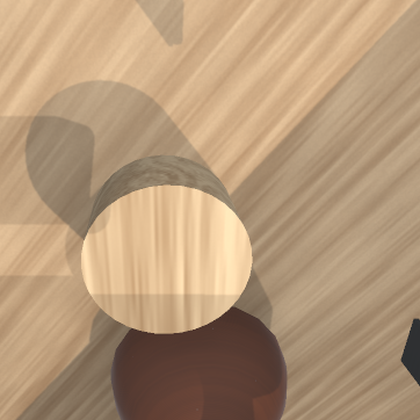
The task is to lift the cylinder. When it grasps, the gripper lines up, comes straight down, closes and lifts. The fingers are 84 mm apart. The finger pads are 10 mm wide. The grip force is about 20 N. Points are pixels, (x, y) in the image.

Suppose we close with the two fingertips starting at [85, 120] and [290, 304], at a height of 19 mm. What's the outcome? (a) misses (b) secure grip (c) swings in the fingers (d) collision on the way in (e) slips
b
